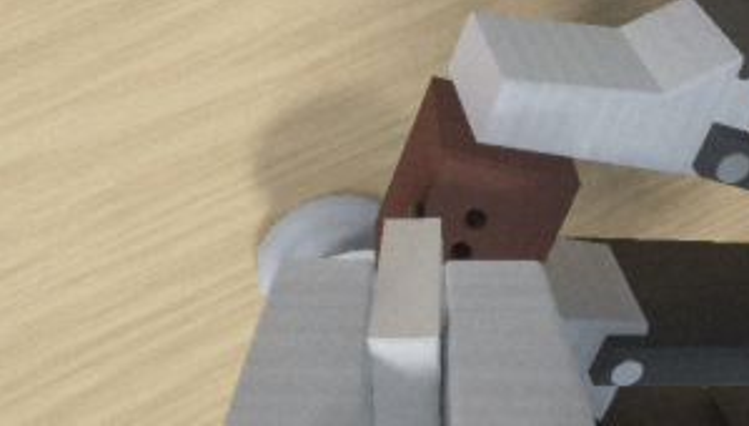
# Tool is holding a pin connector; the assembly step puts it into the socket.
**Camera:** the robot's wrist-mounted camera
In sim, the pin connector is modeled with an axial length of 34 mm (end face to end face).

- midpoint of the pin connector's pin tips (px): [417, 230]
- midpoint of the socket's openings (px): [468, 236]
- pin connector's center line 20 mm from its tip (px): [411, 318]
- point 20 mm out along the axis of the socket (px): [487, 376]
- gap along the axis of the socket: 1 mm
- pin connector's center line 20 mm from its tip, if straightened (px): [427, 373]
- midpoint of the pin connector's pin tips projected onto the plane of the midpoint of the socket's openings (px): [417, 222]

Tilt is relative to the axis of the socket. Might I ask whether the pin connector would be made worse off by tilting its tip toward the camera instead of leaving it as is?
No

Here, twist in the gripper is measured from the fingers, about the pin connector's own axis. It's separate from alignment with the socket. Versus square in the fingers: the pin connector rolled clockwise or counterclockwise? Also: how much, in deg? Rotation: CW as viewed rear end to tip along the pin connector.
3 deg counterclockwise

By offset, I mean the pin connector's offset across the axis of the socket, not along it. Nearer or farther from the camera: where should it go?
farther

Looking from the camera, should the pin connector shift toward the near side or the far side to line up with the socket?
Far side

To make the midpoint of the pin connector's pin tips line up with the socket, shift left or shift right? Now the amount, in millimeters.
6 mm right

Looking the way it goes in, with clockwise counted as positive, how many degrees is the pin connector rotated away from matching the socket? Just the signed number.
-21
